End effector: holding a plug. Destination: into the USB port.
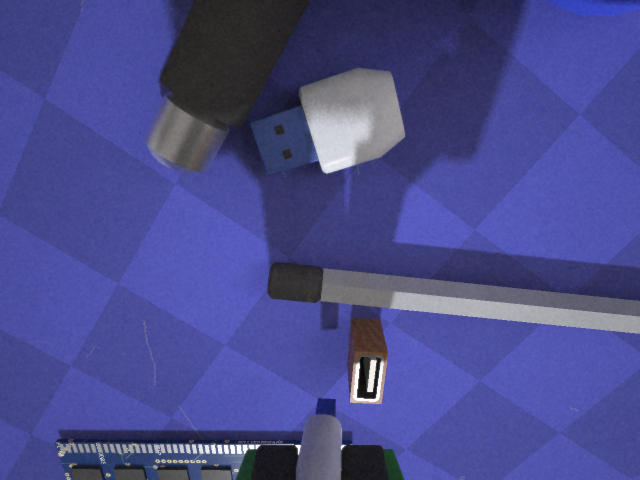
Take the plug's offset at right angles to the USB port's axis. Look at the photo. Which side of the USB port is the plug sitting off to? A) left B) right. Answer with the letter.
A

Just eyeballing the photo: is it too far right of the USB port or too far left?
It's too far left.

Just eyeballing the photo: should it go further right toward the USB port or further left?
It should go further right.

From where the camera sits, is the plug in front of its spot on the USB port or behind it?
behind

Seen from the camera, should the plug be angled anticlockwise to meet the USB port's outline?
No

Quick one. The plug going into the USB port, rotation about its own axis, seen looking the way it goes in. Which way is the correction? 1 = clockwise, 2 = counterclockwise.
1

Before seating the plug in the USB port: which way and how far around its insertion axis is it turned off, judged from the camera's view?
counterclockwise 3°

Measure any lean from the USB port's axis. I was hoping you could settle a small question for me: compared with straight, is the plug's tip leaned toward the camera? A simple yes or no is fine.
No

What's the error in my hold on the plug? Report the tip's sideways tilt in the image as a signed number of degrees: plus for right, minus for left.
2°
